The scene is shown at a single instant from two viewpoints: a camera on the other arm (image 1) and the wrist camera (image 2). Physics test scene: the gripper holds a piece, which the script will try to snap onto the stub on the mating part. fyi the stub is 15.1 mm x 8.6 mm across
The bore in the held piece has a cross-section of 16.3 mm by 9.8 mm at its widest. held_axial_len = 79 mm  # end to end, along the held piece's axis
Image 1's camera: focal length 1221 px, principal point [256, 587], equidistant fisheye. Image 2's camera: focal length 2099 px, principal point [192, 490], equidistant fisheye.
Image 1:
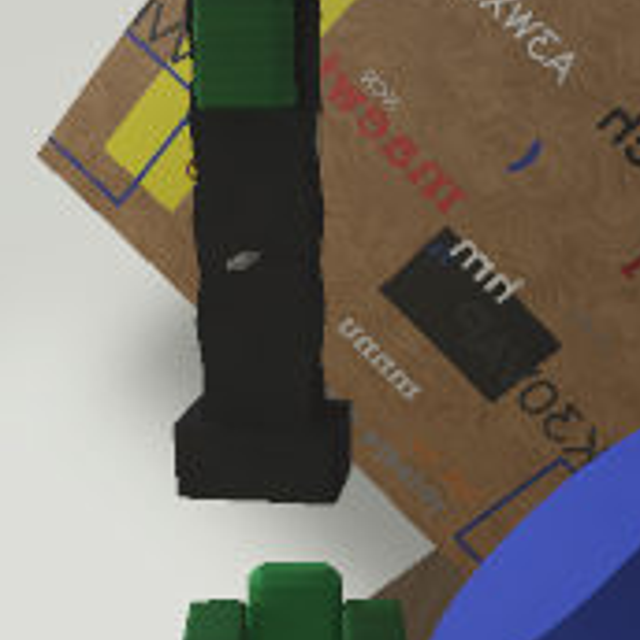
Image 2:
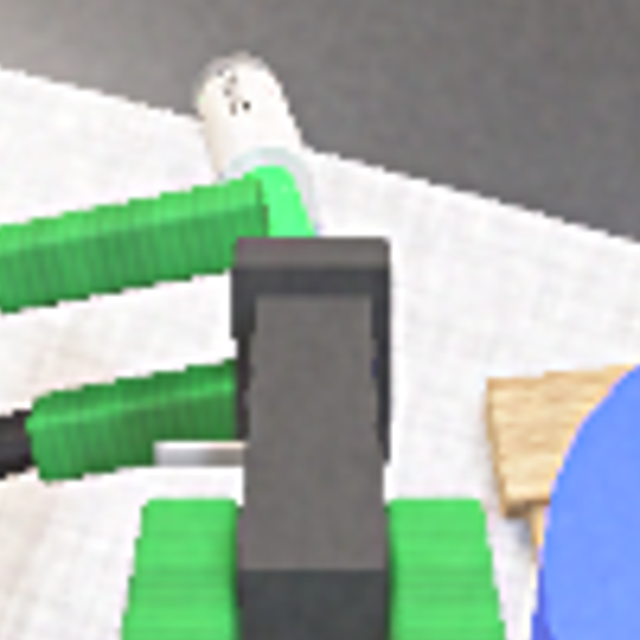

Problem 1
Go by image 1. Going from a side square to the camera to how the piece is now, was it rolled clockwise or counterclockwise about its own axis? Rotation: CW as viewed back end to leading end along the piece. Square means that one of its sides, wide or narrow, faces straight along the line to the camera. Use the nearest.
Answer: Clockwise

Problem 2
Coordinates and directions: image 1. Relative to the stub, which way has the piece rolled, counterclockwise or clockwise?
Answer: Clockwise

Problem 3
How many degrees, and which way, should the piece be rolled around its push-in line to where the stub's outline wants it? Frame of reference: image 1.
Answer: 11° counterclockwise.

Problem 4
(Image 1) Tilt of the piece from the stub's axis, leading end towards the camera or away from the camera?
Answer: Away

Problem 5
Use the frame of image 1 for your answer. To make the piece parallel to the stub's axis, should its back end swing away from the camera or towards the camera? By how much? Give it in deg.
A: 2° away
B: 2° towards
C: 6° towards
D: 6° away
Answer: D

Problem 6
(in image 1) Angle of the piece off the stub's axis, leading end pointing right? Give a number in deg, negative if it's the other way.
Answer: 0
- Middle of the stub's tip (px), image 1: [294, 566]
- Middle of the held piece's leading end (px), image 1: [266, 482]
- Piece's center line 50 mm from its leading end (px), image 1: [258, 159]
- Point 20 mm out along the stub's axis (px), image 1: [293, 443]
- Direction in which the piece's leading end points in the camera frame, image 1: [0.03, 0.91, 0.41]
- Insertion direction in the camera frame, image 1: [0.02, 0.95, 0.32]
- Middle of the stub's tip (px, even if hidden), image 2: [308, 328]
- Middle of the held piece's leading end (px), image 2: [312, 334]
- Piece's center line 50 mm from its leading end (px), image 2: [312, 509]
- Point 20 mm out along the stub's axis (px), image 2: [325, 383]
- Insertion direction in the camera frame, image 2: [-0.05, -0.39, 0.92]
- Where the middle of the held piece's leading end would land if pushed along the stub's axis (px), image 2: [301, 298]
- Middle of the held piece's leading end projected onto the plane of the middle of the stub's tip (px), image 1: [268, 567]

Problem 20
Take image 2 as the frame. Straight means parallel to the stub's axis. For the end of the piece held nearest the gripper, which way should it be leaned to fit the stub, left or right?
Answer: right

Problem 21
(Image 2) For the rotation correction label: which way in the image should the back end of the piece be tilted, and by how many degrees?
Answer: Right, 6°
